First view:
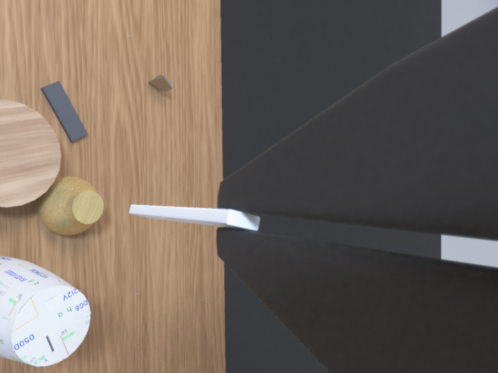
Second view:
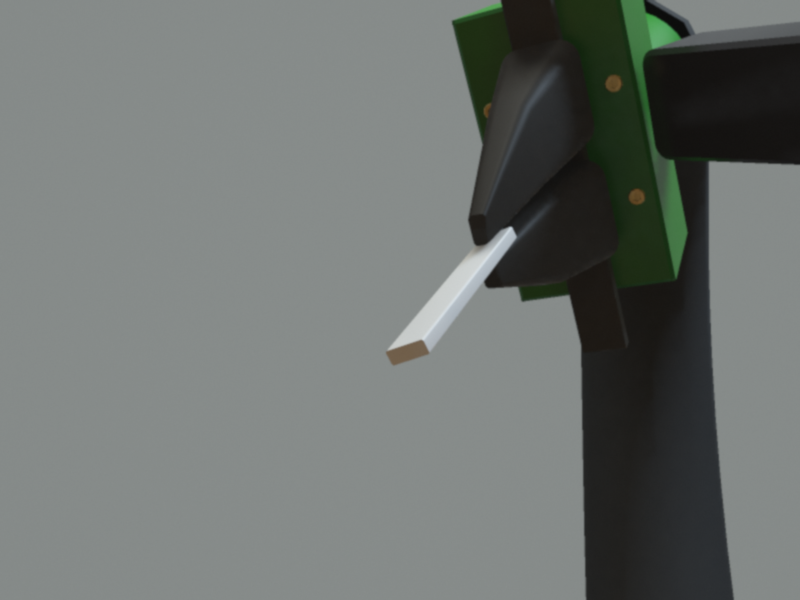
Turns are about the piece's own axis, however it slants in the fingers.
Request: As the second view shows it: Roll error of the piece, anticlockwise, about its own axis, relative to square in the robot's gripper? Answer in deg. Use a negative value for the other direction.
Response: 12
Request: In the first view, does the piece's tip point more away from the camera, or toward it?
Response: away
